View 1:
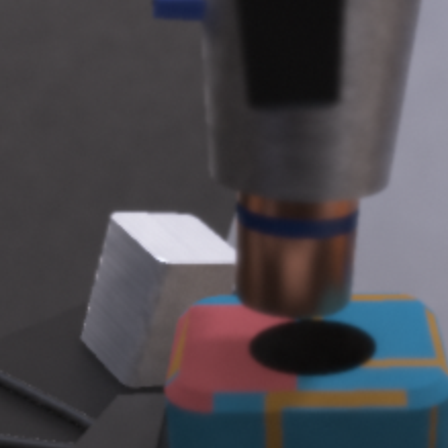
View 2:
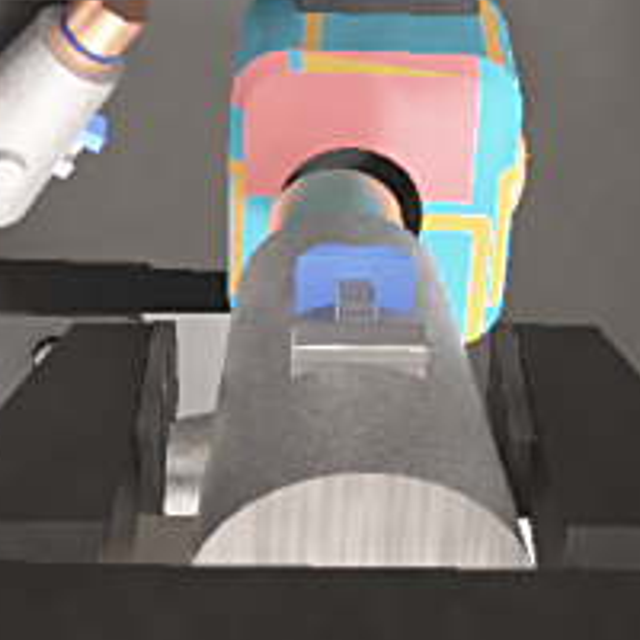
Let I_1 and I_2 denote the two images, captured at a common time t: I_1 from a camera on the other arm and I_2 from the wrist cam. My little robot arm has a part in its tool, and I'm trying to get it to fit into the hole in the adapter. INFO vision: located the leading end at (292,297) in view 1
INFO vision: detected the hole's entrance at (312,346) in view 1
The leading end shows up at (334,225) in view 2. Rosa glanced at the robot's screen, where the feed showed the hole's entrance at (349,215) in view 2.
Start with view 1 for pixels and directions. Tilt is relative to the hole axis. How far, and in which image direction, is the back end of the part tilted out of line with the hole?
3.8° to the right
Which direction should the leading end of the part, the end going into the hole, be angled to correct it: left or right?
right
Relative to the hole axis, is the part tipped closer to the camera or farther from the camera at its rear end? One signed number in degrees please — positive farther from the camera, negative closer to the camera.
2.4
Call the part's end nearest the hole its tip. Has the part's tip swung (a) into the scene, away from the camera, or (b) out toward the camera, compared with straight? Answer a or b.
b
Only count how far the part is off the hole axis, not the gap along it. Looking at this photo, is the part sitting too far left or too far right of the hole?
It's sitting too far left.
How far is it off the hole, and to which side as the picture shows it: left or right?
1.9 mm to the left
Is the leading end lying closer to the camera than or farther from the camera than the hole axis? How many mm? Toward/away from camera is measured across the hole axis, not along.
closer, 1.3 mm
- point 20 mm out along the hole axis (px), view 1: (311,151)
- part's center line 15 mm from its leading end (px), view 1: (301,143)
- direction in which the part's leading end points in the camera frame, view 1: [-0.05, 0.87, 0.49]
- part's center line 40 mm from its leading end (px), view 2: (354,526)
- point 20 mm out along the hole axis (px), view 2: (349,326)
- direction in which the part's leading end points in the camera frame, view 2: [0.01, -0.60, 0.80]
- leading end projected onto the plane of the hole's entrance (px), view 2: (335,195)
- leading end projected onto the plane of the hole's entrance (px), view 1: (293,352)
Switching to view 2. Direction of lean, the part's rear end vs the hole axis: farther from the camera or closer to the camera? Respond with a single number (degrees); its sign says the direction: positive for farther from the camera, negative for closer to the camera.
3.9
